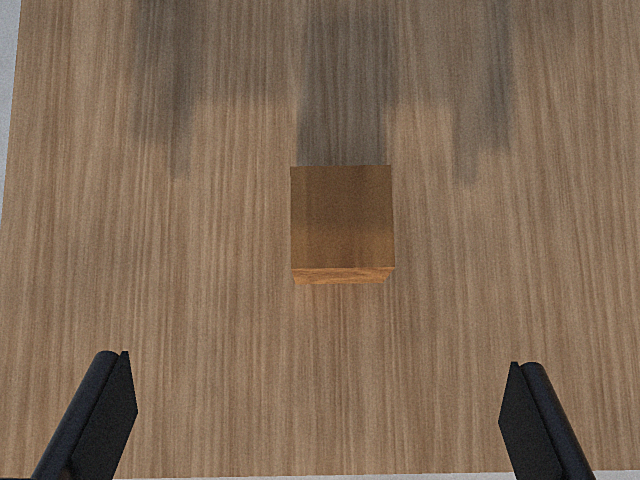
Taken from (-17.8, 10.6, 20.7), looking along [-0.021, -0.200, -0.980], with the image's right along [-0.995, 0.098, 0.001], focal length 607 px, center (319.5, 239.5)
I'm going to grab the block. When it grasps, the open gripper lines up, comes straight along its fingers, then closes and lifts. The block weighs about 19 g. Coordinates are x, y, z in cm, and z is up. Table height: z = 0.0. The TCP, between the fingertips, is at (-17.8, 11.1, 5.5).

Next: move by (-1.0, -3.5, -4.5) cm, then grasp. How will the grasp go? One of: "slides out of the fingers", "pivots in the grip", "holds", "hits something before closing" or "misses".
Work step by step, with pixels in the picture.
Open fingertips: (202, 266) and (477, 273)
Their height above the table: 1.0 cm
Way in: clear.
The fingers overlap it by 1.8 cm from their tips.
Width at the pads: 3.0 cm
Once gripped, the pads press on it head-on.
Weight: about 19 g
Center of mass: (339, 228)
The pads can hold that.
Answer: holds
